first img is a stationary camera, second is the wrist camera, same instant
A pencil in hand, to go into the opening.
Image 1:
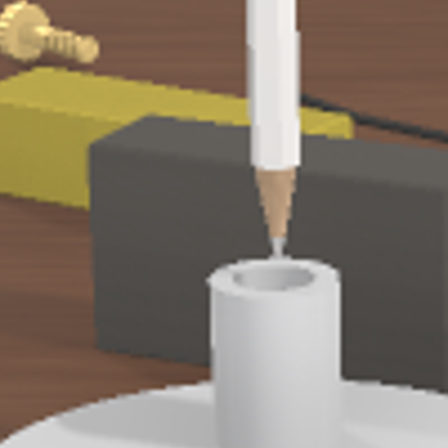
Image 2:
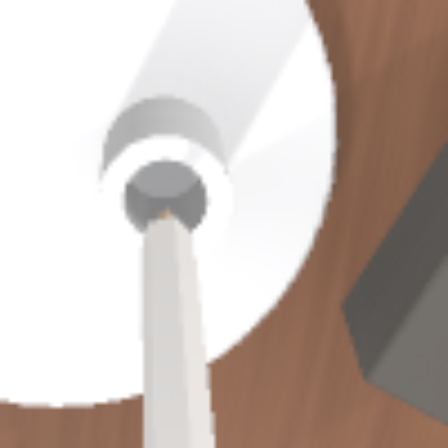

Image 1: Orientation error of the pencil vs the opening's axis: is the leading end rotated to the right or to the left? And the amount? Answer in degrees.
Left, 0.1°
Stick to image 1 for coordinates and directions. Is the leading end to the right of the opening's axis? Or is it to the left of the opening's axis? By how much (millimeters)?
Right, 1 mm
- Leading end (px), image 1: (278, 258)
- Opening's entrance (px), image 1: (274, 278)
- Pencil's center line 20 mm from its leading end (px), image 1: (274, 129)
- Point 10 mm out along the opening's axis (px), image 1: (272, 214)
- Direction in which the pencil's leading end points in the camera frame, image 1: [0.02, 0.93, 0.38]
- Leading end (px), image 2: (165, 211)
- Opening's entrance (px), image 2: (165, 200)
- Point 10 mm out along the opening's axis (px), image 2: (166, 220)
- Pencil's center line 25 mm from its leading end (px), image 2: (168, 263)
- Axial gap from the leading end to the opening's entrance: 3 mm
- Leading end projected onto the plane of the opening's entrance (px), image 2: (165, 205)
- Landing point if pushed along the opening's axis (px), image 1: (278, 277)
